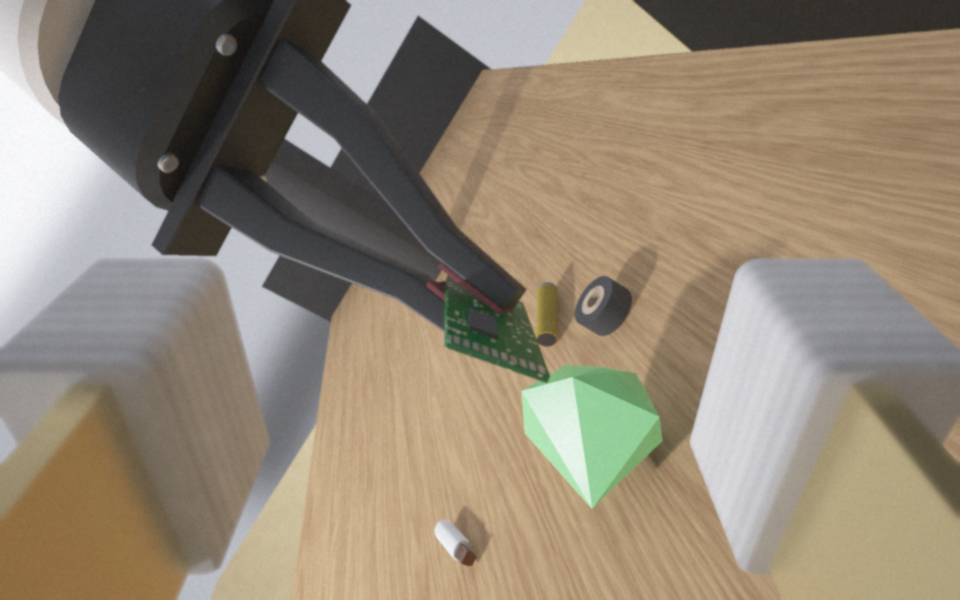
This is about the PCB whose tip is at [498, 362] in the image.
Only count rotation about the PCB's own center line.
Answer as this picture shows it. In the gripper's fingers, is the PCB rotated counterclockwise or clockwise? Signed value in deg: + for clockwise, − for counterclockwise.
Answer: -11

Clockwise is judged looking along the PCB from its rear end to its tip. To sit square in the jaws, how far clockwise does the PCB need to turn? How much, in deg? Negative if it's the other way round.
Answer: -11

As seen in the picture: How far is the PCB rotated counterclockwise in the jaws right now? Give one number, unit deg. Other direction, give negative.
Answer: +11

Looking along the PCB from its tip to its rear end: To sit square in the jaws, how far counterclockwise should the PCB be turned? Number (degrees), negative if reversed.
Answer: -11
